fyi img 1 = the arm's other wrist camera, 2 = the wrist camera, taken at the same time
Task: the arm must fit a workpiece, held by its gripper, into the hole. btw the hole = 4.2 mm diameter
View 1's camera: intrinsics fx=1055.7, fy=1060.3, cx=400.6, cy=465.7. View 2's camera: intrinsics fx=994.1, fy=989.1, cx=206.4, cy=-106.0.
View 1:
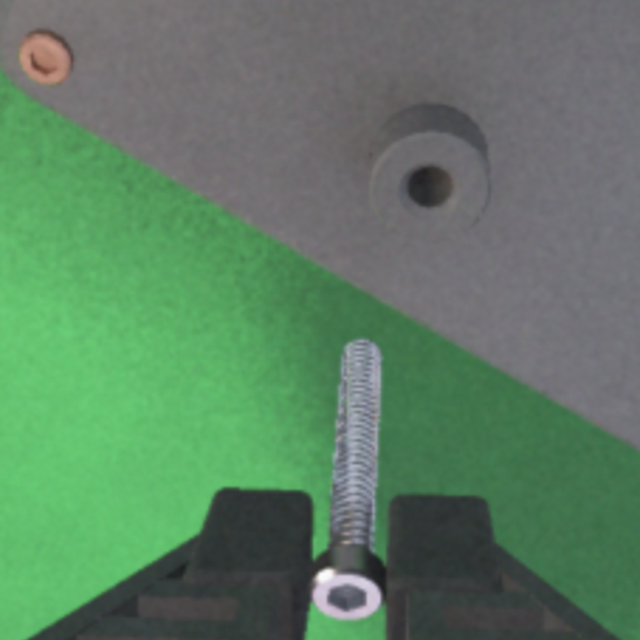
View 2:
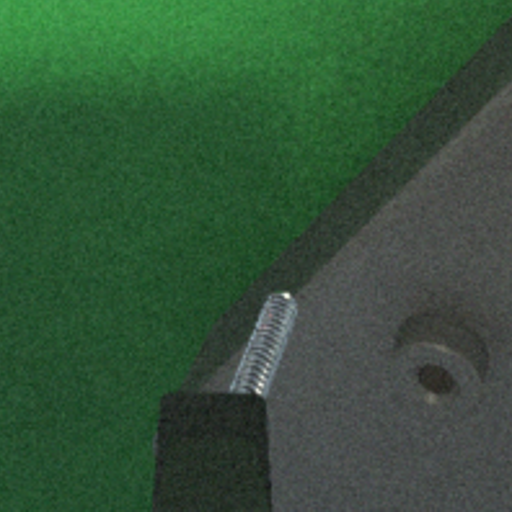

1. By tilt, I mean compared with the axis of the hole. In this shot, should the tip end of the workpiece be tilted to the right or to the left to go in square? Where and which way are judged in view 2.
It should be tilted to the right.
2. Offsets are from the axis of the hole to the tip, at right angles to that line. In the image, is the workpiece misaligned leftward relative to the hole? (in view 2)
Yes
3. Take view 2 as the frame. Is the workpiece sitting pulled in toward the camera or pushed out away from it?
Pulled in toward the camera, 2.1 mm.
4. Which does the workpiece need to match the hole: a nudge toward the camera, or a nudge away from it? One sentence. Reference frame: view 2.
It needs a nudge away from the camera.
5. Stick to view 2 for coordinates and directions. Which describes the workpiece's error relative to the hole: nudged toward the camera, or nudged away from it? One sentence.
It's nudged toward the camera.
